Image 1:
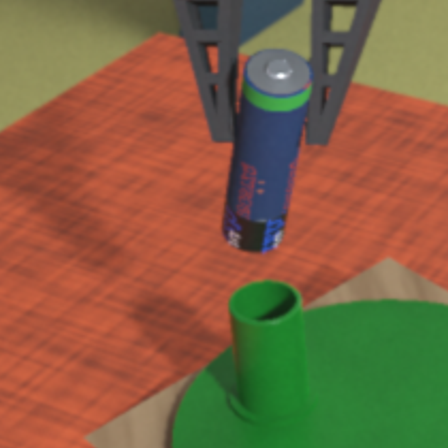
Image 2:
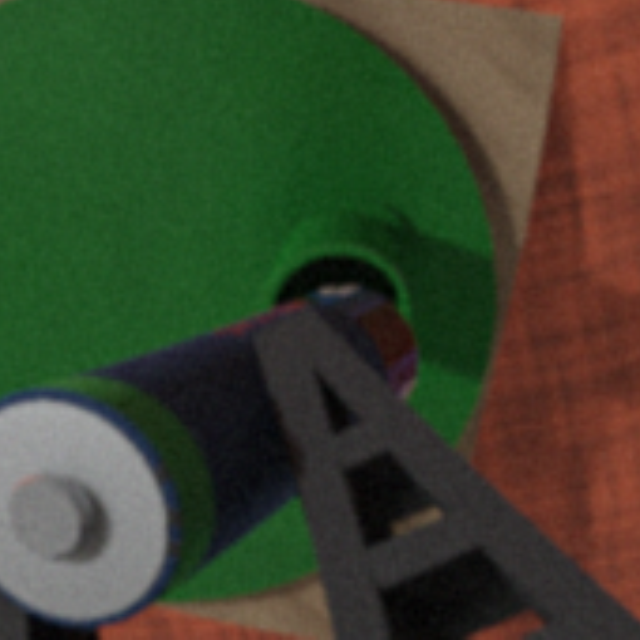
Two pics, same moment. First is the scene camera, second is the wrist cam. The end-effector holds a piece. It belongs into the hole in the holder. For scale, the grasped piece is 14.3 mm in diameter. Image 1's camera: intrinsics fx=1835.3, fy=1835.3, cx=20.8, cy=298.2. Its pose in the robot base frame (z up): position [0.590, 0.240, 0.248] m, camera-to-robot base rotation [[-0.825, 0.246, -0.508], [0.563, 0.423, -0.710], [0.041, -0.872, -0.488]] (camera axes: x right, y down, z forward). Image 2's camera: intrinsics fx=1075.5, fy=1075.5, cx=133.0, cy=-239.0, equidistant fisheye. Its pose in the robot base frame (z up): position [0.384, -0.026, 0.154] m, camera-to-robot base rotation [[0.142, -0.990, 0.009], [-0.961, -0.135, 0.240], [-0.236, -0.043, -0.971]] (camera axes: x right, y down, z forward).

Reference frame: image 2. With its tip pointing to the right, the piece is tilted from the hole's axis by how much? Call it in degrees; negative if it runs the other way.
17
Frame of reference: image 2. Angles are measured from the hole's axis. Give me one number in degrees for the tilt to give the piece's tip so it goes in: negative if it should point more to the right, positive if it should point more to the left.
+17°
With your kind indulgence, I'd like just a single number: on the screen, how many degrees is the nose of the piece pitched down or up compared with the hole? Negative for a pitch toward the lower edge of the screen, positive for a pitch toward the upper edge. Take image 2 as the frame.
-4°
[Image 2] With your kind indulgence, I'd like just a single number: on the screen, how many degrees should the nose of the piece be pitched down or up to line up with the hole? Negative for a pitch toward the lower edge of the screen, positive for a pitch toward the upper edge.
+4°
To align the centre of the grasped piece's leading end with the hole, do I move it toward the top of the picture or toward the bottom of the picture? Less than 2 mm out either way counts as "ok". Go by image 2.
ok
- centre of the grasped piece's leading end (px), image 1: (252, 230)
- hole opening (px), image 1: (264, 301)
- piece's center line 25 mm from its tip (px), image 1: (264, 154)
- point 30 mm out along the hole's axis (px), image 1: (254, 194)
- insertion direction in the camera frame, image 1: [0.15, 0.79, 0.59]
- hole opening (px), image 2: (337, 316)
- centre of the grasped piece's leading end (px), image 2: (345, 358)
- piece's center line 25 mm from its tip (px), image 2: (241, 418)
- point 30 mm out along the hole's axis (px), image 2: (331, 394)
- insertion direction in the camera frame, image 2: [0.20, 0.27, 0.94]
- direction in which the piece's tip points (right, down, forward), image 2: [0.47, 0.32, 0.82]
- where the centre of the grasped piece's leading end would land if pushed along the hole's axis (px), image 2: (346, 311)
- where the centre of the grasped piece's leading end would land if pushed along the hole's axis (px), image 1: (259, 300)
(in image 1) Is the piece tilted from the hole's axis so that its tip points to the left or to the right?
left
